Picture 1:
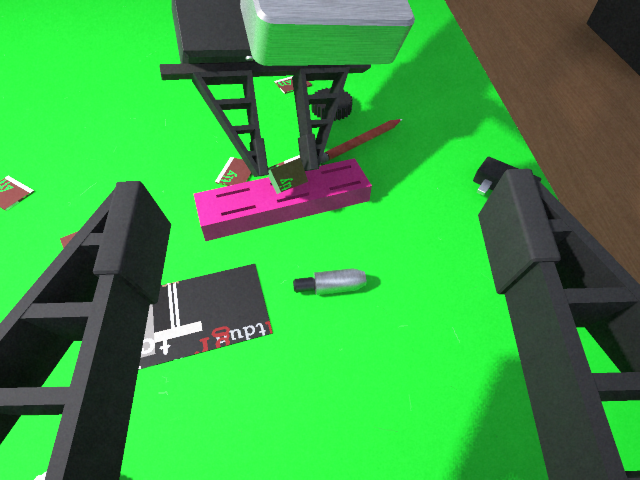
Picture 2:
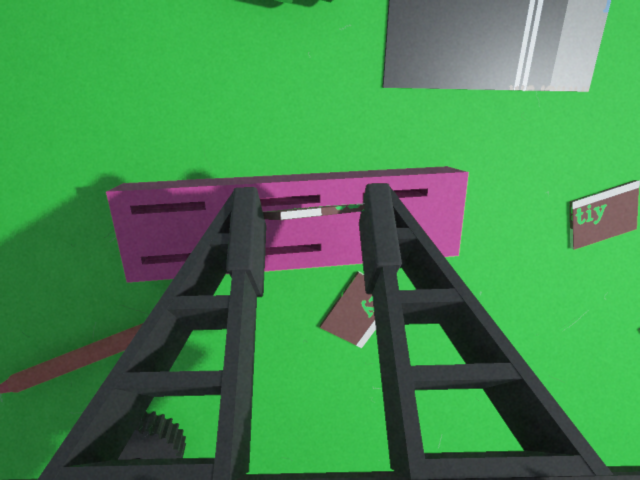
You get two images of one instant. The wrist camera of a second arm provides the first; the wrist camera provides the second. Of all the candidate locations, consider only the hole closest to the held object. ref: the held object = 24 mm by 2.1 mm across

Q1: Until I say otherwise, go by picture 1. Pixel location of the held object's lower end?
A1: [292, 186]

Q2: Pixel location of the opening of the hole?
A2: [293, 197]

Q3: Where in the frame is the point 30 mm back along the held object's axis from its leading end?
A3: [283, 164]

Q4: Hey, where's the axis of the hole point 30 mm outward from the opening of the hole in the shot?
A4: [292, 165]

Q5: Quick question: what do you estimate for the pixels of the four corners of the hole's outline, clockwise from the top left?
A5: [276, 199], [309, 192], [310, 195], [277, 202]

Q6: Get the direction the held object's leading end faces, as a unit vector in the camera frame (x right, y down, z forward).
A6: [0.13, 0.35, 0.93]

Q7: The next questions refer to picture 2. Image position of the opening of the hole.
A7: [285, 200]

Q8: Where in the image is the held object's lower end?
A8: [288, 212]

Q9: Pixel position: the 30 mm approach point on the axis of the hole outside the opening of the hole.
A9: [292, 224]

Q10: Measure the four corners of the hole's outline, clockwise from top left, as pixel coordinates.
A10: [250, 198], [320, 194], [320, 202], [251, 207]

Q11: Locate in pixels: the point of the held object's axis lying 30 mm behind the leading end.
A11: [322, 211]

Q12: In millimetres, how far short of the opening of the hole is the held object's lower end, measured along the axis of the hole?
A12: 9 mm

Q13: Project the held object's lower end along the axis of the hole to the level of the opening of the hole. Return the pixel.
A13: [286, 206]

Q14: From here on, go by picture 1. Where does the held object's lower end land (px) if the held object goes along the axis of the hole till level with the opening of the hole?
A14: [292, 195]

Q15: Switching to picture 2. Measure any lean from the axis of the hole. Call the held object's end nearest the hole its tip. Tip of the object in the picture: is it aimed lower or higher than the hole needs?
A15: lower

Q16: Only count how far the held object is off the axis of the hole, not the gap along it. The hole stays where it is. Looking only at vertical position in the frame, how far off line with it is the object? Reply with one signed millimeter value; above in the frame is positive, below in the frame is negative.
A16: -2 mm

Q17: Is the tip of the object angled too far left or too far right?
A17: Too far left

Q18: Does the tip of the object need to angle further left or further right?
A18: Further right
